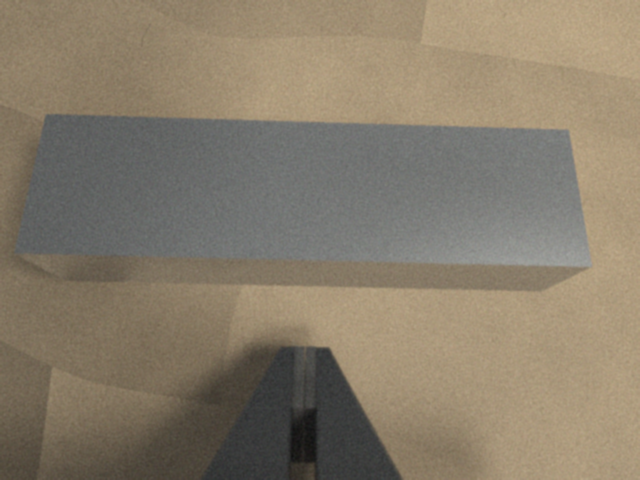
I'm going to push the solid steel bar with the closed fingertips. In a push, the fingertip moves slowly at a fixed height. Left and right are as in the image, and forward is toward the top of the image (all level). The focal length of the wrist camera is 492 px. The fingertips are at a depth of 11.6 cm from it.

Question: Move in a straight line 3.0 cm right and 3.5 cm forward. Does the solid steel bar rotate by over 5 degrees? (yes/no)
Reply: yes

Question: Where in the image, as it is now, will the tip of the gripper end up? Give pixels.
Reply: (419, 233)
